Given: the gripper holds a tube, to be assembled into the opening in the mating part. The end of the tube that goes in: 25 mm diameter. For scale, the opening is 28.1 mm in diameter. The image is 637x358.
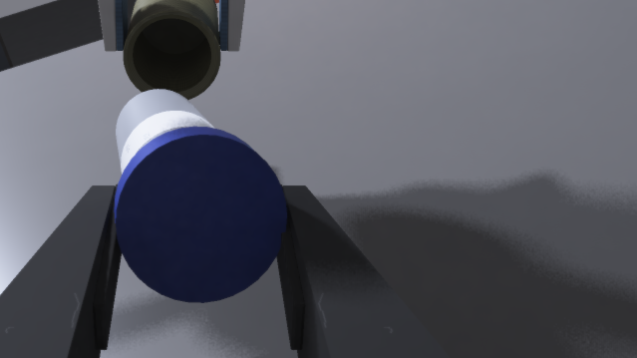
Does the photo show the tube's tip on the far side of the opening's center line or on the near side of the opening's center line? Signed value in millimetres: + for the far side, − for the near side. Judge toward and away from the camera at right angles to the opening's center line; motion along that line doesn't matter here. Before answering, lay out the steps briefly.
Leading end at x=158, y=131, opening at x=171, y=58
Gap along the axis ≈ 56.1 mm
Pushed straight in, it lands at x=165, y=62
Its miss has a component of 5.1 px to the far side
Scale that way ≈ 2.64 px/mm
Offset = 5.1 / 2.64 = 1.9 mm
So: 1.9
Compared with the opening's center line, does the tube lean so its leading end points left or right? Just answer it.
Left
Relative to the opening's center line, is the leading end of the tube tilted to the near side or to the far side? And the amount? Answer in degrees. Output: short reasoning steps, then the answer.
If it were straight, the tube would be seen about 26° from end-on
It's seen about 10° from end-on
Its back end leans 26 - 10 = 16° to the near side, so its leading end points to the far side
So: 16° to the far side
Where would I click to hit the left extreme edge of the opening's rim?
x=132, y=54
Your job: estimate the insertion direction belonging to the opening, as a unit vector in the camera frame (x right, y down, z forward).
[0.00, -0.40, 0.91]
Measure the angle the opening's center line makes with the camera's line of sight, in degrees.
21
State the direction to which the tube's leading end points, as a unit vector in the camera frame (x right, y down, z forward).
[-0.13, -0.13, 0.98]
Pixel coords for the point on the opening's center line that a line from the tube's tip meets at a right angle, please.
x=165, y=125
